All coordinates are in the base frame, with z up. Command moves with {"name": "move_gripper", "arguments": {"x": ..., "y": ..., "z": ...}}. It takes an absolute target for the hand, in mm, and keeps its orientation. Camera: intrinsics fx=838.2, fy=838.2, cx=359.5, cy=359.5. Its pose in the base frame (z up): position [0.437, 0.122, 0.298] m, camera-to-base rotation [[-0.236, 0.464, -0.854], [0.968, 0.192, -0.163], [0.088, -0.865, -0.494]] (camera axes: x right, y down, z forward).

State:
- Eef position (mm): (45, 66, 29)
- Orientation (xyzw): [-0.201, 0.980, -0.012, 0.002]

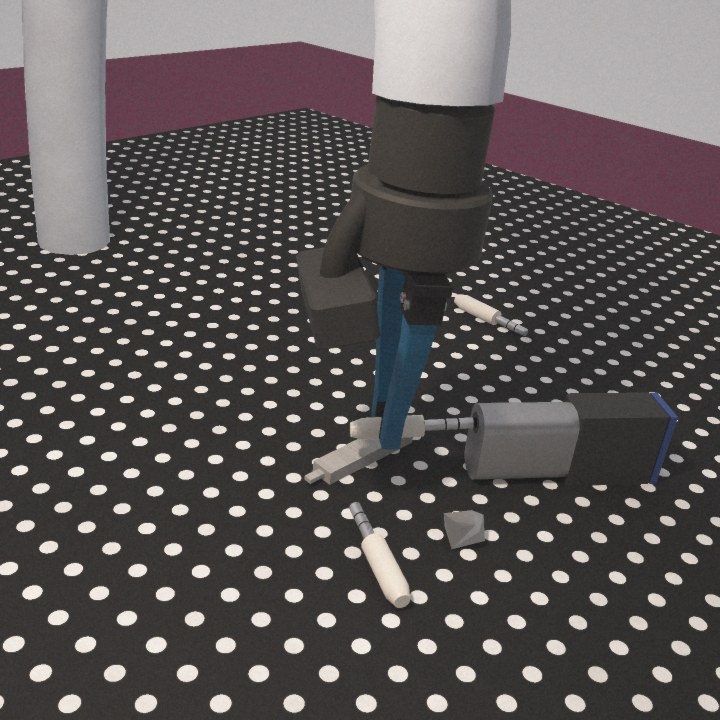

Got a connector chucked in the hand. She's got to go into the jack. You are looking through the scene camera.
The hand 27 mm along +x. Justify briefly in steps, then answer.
Now at (45, 66, 29)
Move by (27, 0, 0)
x: 45 + 27 = 72
y: 66 + 0 = 66
z: 29 + 0 = 29
Answer: {"name": "move_gripper", "arguments": {"x": 72, "y": 66, "z": 29}}

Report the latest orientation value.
[-0.201, 0.980, -0.012, 0.002]
